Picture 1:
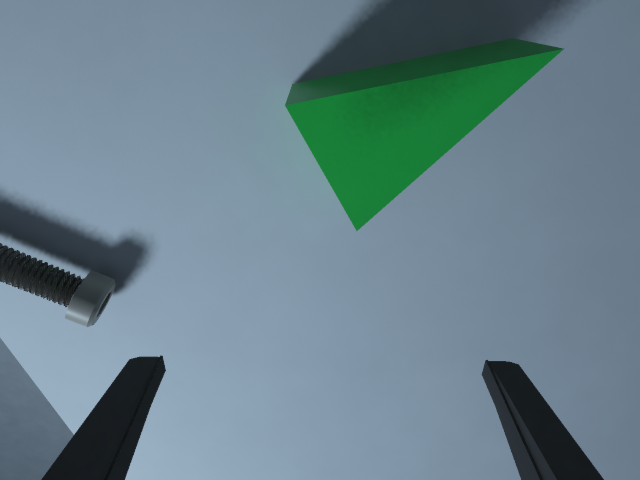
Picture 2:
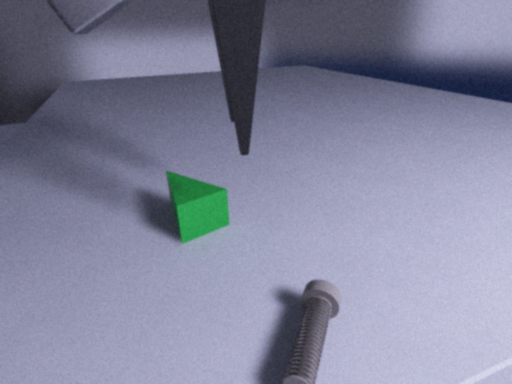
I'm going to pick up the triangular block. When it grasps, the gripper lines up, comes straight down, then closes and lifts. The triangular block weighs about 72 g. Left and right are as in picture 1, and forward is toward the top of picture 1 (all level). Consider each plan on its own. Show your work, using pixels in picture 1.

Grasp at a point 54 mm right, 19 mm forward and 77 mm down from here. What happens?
Open fingertips: [351, 185] and [563, 188]
Their height above the table: 16 mm
Way in: a finger hits the triangular block at [354, 216].
Answer: A finger hits the triangular block on the way in.

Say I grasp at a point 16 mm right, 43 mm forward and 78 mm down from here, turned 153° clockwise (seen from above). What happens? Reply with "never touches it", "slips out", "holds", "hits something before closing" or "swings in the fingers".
Open fingertips: [267, 172] and [476, 74]
Their height above the table: 15 mm
Way in: a finger hits the triangular block at [499, 77].
Answer: hits something before closing
